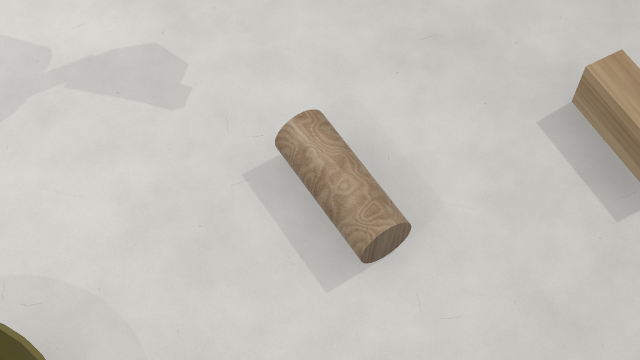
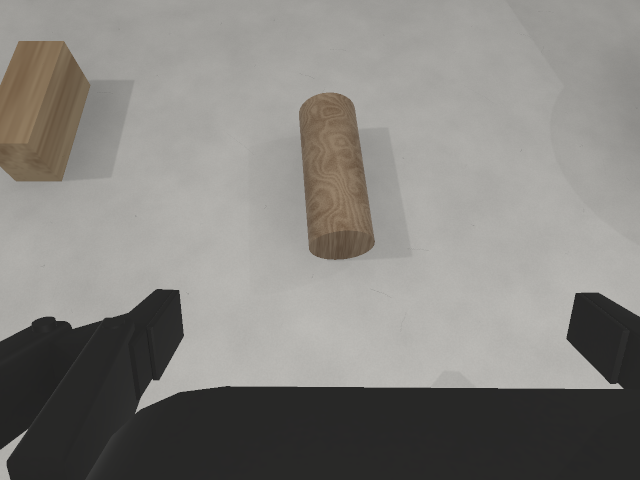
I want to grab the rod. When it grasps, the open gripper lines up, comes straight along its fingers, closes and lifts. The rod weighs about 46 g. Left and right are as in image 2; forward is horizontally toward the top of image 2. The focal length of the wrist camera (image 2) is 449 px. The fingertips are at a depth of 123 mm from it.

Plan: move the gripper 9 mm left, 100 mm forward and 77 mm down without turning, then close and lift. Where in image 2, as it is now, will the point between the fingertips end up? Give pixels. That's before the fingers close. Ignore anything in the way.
[332, 173]

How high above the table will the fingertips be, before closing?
26 mm

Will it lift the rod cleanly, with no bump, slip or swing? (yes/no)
yes
